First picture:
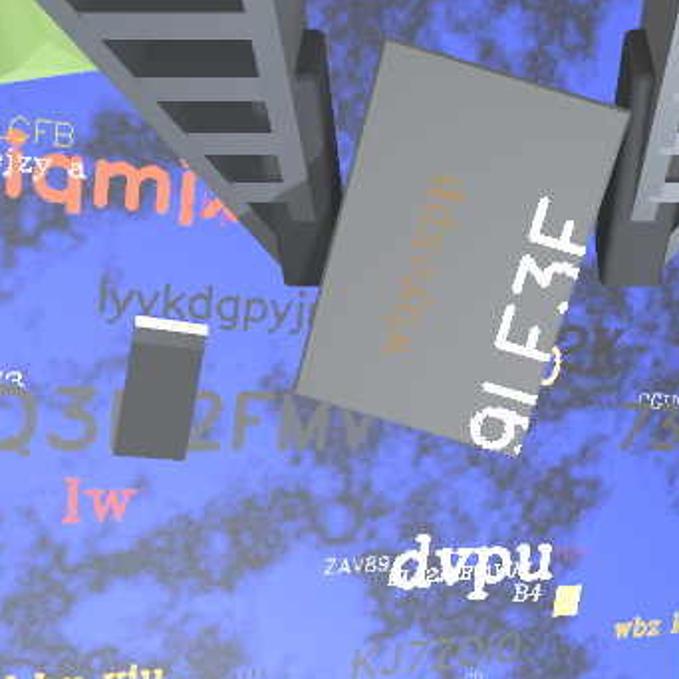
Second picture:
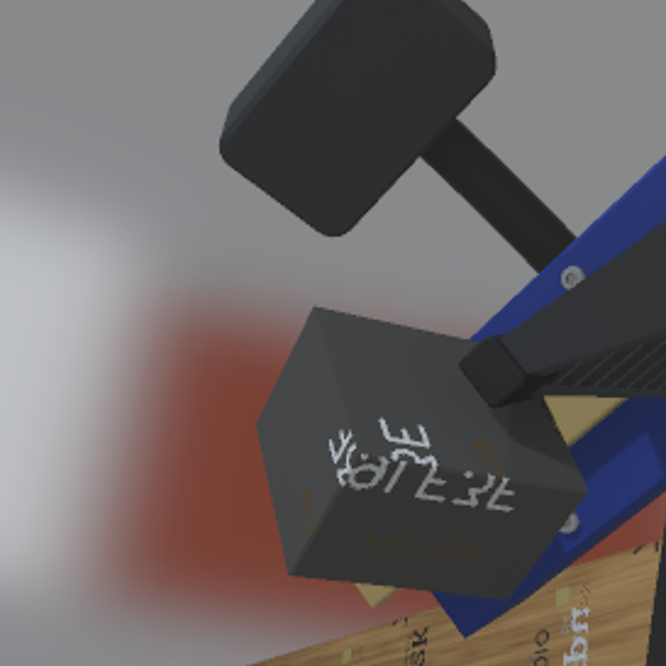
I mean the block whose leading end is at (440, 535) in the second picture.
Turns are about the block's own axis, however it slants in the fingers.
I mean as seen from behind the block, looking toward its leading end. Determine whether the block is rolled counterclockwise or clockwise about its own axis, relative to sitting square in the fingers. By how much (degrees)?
clockwise, 16 degrees
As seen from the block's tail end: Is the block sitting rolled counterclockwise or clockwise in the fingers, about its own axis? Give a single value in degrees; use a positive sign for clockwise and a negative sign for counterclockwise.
16
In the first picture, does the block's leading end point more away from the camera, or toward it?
away
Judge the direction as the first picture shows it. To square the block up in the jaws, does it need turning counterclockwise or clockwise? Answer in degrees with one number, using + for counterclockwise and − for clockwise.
16
